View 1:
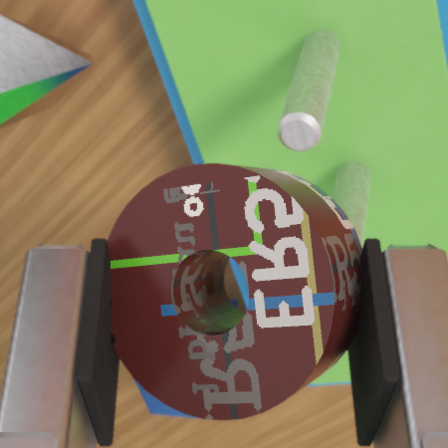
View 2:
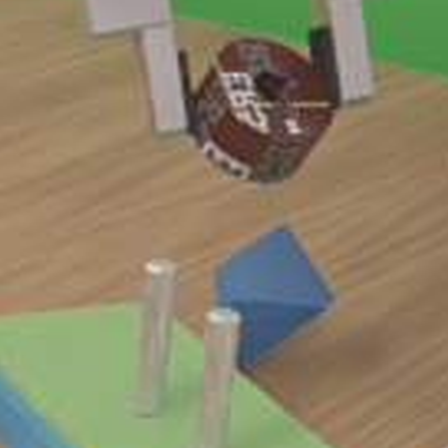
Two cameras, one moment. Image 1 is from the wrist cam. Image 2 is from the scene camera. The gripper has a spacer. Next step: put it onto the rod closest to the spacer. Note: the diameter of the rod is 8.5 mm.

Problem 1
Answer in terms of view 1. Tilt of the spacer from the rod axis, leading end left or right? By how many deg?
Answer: right, 19°
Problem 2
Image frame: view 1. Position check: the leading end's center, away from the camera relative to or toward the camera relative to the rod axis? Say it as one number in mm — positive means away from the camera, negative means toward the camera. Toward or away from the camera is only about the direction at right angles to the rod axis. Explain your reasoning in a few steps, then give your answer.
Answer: View 1: leading end at [257, 280], rod at [298, 134]
View 2: leading end at [245, 132], rod at [224, 312]
Let g be the gap along the axis, d the offset away from view 1's camera, and s the offset to the right in view 1
s ≈ -0.1 mm
In view 1 it looks 21.1 mm out along the axis: 0.49 g + 0.87 d = 21.1
In view 2 it looks 44.0 mm out along the axis: 0.93 g + 0.37 d - 0.02 s = 44.0
Solving: g = 48.5 mm, d = -3.1 mm
So: -3.1
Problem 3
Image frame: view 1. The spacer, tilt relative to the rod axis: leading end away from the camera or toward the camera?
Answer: away
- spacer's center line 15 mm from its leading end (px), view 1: [213, 291]
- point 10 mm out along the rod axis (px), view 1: [291, 161]
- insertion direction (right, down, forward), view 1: [0.21, -0.59, 0.78]
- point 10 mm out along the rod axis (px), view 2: [228, 276]
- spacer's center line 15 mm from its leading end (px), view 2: [272, 92]
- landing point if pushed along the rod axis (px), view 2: [224, 317]
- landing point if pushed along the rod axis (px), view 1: [301, 120]
